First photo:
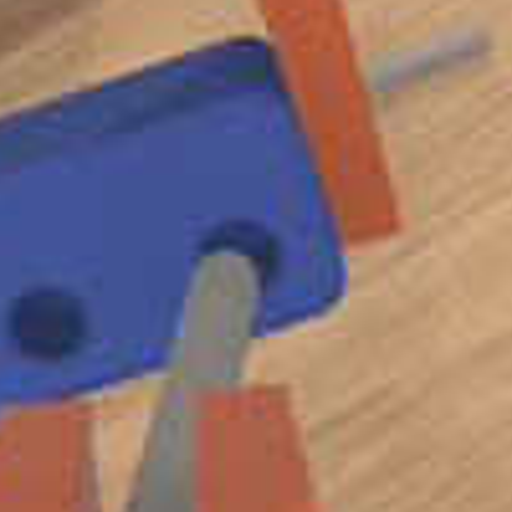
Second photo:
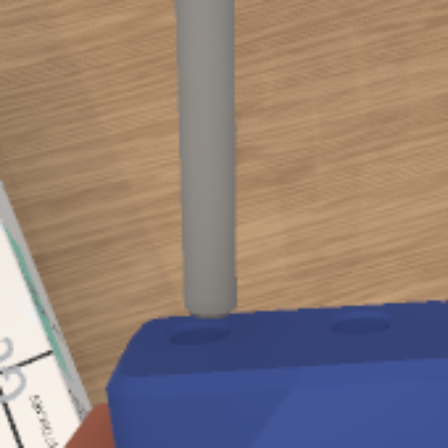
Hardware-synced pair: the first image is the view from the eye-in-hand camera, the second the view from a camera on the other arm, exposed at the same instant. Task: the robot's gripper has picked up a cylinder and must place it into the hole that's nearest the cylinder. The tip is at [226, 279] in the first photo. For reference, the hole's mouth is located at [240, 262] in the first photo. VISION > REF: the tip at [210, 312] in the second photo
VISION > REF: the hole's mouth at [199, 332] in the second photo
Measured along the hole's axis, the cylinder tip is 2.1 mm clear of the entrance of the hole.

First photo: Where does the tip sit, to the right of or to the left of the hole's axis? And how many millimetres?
1.3 mm left
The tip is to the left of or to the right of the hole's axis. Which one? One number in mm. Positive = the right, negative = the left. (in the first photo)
-1.3
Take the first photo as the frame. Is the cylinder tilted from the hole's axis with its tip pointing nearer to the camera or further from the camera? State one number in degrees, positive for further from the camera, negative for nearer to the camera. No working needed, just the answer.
-0.3
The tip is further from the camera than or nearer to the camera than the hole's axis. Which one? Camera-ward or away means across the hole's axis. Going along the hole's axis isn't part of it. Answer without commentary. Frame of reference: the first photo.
further
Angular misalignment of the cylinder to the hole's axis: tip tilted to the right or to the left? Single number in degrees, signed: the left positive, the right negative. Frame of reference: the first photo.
-5.4
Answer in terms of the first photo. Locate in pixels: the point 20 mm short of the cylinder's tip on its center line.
[205, 364]
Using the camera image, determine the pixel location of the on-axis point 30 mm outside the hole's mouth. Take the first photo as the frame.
[250, 390]
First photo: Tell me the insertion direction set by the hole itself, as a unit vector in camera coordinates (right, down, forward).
[-0.02, -0.30, 0.95]
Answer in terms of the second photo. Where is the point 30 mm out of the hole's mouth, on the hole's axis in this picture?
[165, 49]
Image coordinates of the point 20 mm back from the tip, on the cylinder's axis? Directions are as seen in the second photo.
[207, 129]
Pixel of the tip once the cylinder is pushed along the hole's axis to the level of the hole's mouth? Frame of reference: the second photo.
[212, 330]
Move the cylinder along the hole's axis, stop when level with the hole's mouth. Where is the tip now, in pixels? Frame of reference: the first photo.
[225, 272]
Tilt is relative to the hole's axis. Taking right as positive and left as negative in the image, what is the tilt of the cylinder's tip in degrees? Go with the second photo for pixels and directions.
-5.1°
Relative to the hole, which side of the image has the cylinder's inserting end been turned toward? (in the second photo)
Left
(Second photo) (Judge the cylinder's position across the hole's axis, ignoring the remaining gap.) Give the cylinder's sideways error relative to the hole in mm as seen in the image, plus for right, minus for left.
+1.5 mm
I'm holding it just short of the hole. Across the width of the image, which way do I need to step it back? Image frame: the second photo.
To the left.
